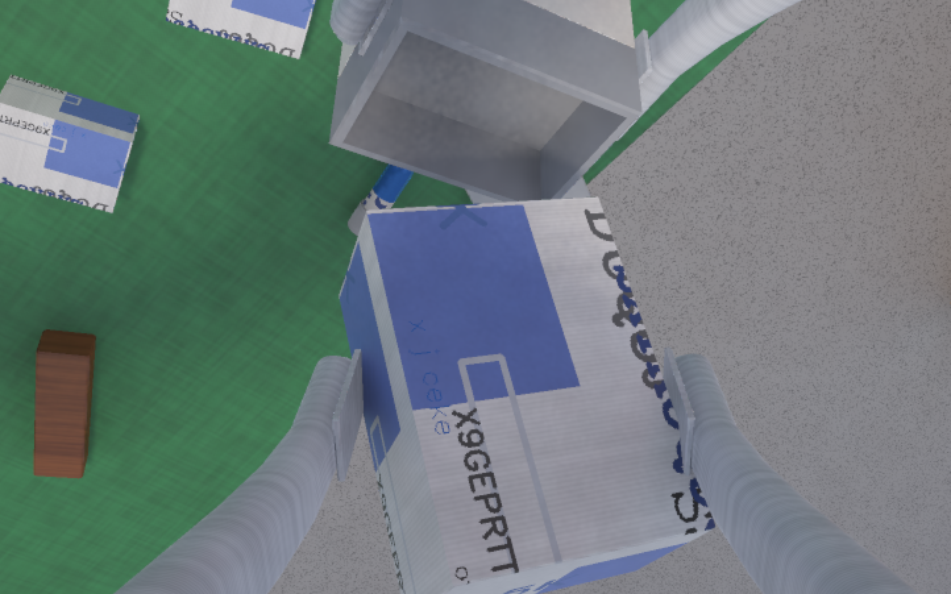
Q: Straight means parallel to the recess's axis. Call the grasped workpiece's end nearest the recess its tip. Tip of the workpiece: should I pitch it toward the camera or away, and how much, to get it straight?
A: Away, 7°
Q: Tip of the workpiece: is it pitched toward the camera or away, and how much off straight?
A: Toward, 7°
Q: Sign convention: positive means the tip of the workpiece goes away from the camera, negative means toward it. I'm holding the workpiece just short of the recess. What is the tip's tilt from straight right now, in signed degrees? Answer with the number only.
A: -7
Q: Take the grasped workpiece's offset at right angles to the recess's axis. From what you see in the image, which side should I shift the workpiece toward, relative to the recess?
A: The right
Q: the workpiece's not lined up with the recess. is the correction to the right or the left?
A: to the right
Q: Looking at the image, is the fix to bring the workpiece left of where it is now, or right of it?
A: The fix is to bring it right.
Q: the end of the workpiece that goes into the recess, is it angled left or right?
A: left
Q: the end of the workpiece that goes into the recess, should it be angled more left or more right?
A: right
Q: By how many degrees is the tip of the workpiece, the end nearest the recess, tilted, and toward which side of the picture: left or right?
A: 15° to the left
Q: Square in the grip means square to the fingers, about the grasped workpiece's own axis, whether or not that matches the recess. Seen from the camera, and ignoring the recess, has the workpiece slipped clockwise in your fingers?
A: Yes
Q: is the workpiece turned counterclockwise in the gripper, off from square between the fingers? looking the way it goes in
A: no
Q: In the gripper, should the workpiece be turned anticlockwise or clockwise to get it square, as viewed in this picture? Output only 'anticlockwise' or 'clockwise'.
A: anticlockwise
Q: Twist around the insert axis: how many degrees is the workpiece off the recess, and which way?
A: 11°, counterclockwise
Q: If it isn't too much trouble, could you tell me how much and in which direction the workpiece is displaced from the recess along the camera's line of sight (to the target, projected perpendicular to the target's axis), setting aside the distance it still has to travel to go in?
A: 2.4 mm away from the camera
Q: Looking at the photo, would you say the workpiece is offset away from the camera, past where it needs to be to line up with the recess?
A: Yes
